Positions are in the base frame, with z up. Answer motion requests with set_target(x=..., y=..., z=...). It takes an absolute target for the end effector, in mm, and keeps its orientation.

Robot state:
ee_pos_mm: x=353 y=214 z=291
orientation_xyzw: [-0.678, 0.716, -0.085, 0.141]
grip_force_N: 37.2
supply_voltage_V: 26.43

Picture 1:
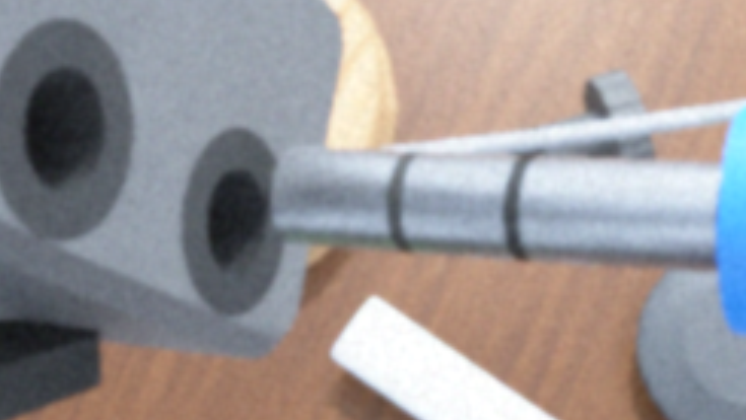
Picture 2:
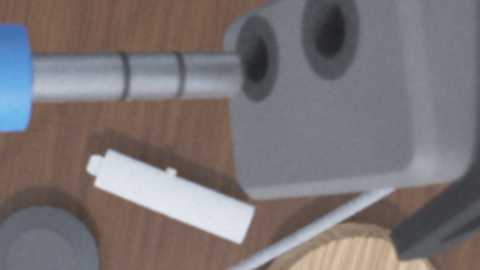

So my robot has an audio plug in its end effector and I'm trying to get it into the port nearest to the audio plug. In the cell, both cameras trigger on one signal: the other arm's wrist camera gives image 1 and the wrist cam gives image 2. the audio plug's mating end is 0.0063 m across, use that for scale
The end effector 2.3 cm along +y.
set_target(x=353, y=237, z=291)
